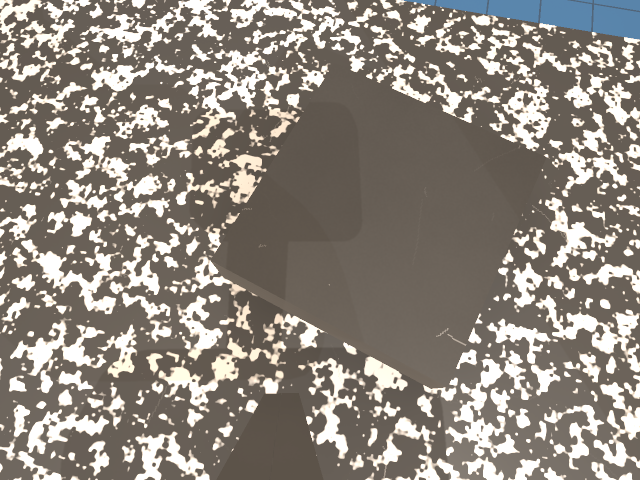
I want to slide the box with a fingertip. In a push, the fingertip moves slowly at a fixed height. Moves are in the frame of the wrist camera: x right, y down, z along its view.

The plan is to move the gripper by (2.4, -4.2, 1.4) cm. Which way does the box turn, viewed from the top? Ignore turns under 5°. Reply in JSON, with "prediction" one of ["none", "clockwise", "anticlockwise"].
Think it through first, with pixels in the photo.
The push goes from (282, 403) to (362, 253).
In the photo, it goes mostly up.
The center of mass is at (380, 218). Projected to the push's height, it's at (382, 212).
The push's line passes through the center of mass.
Pushing up, through the center of mass, slides it with almost no turn.
Answer: {"prediction": "none"}

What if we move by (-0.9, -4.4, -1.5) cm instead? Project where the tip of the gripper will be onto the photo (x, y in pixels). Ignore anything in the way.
(241, 246)

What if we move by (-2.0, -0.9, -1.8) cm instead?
(193, 392)
